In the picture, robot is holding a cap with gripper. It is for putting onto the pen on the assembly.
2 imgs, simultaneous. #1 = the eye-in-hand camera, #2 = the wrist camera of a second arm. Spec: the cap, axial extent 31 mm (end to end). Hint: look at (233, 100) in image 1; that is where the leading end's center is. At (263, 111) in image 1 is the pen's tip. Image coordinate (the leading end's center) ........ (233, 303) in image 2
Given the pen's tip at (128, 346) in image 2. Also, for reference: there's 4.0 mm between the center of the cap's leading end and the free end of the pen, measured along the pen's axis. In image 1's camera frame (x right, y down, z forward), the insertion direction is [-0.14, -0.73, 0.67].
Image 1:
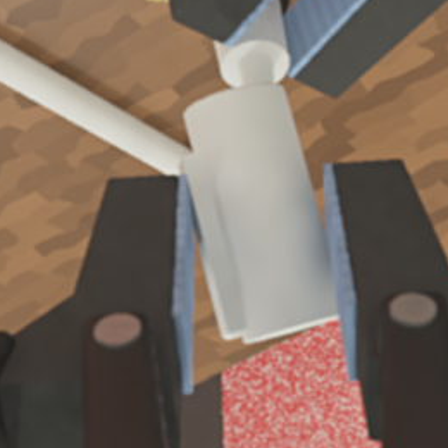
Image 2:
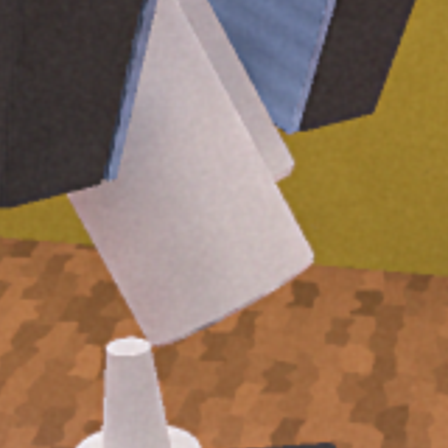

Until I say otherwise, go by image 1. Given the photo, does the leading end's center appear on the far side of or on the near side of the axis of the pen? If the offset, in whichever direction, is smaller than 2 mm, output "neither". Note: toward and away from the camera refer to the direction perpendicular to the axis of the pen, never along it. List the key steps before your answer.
Image 1: leading end at (233, 100), pen at (263, 111)
Image 2: leading end at (233, 303), pen at (128, 346)
Let g be the gap along the axis, d the offset away from image 1's camera, and s the offset to the right in image 1
s ≈ -3.8 mm
In image 1 it looks -2.1 mm out along the axis: 0.74 g + 0.68 d + 0.01 s = -2.1
In image 2 it looks 8.0 mm across the axis (right is positive): -0.71 d - 0.7 s = 8.0
Solving: g = 4.1 mm, d = -7.5 mm
Final answer: near side

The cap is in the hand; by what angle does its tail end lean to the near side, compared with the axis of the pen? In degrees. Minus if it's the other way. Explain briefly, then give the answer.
If it were straight, the cap would be seen about 47° from end-on
It's seen about 76° from end-on
Its tail end leans 76 - 47 = 29° to the far side, so its leading end points to the near side
Final answer: -29
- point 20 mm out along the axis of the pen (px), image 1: (285, 223)
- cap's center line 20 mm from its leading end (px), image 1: (273, 245)
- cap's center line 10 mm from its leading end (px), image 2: (168, 184)
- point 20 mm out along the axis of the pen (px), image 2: (108, 92)
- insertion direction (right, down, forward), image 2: [0.07, 0.90, 0.43]
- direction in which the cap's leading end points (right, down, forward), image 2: [0.48, 0.87, 0.12]
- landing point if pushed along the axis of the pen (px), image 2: (235, 351)
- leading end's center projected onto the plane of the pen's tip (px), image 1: (229, 79)

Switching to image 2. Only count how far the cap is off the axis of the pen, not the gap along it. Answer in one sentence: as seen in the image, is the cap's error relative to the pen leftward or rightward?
Its error is rightward.
